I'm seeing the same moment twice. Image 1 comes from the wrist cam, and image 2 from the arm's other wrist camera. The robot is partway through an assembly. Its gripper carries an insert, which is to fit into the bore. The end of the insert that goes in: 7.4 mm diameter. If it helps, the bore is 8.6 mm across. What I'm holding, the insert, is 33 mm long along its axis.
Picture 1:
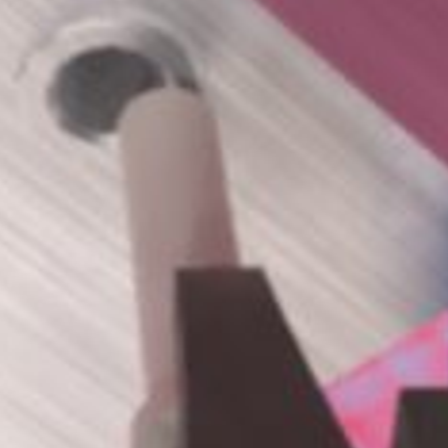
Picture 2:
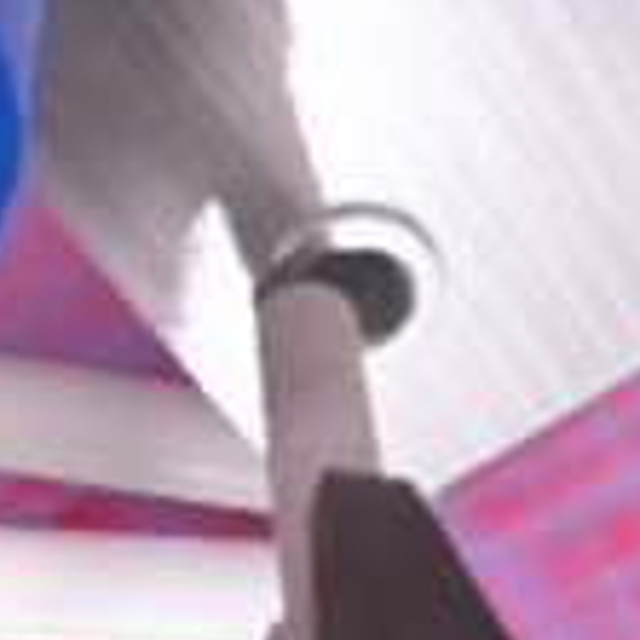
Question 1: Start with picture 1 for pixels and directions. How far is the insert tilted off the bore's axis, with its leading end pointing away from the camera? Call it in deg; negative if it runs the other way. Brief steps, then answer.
If it were straight, the insert would be seen about 40° from end-on
It's seen about 38° from end-on
Its back end leans 40 - 38 = 2° closer to the camera, so its leading end points farther from the camera
Answer: 2

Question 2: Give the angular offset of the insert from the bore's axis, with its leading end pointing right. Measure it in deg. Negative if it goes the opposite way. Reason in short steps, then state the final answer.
Leading end at [167, 128]
10 mm back along its center line: [179, 215]
If it were straight, that would be at [167, 220]
The difference has a component of 11.3 px right
At about 14.36 px/mm, that's 11.3 / 14.36 = 0.8 mm
Its back end leans asin(0.8 / 10) = 5° that way, so its leading end points left
Answer: -5

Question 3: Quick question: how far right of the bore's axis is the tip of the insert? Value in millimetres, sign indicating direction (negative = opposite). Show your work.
Leading end at [167, 128], bore at [111, 97]
Gap along the axis ≈ 3.5 mm
Pushed straight in, it lands at [166, 98]
Its miss has a component of 55.3 px right
Scale that way ≈ 13.23 px/mm
Offset = 55.3 / 13.23 = 4.2 mm
Answer: 4.2
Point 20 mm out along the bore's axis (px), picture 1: [106, 284]
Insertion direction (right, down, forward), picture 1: [0.07, -0.61, 0.79]
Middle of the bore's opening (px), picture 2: [351, 302]
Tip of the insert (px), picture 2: [304, 326]
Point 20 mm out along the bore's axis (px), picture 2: [411, 481]
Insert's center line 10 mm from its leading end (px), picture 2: [317, 418]
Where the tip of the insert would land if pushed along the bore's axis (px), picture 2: [295, 297]
